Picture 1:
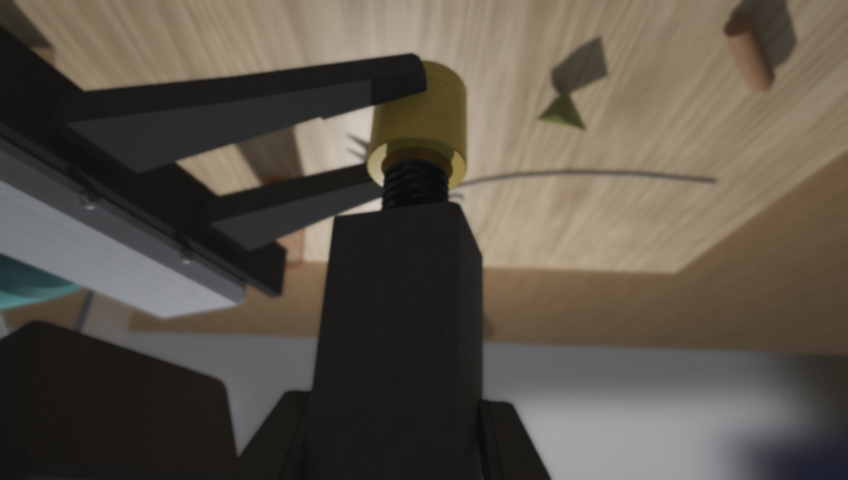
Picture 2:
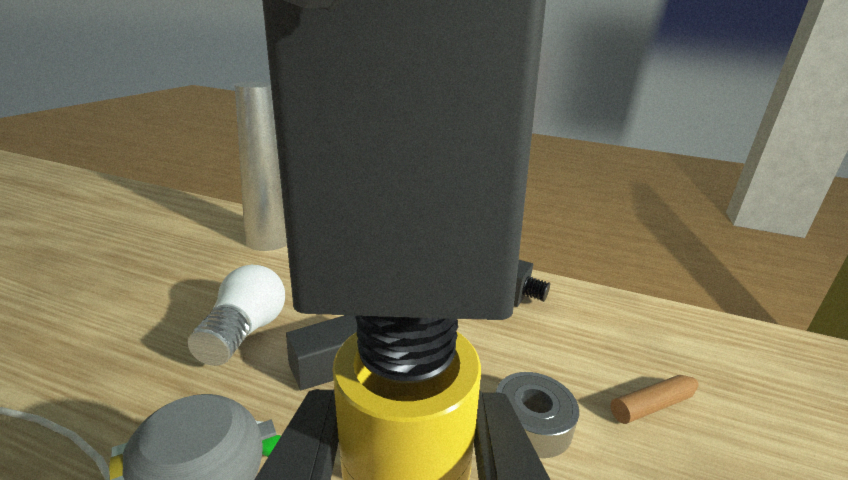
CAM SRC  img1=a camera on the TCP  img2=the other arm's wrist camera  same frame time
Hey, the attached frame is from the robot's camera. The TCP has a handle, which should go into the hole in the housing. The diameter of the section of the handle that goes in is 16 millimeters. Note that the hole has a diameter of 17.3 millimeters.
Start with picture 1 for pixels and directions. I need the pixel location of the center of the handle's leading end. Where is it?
x=416, y=177
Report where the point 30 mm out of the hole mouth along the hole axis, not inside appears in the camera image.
x=409, y=286
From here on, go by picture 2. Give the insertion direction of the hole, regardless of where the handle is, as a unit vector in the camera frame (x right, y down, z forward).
[-0.02, 0.89, 0.46]
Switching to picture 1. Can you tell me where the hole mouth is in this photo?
x=416, y=169
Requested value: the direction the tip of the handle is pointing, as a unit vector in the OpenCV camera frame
[0.05, -0.88, 0.47]
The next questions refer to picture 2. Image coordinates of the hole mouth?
x=407, y=360
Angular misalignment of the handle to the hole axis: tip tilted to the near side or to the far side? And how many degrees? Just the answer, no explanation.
0°
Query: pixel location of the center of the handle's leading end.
x=407, y=350
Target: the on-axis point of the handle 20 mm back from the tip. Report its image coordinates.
x=407, y=240
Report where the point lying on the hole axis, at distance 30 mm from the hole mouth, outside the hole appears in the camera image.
x=408, y=188
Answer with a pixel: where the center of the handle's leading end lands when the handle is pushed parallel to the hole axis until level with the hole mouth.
x=407, y=360
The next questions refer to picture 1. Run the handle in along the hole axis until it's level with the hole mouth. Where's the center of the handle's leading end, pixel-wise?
x=416, y=169
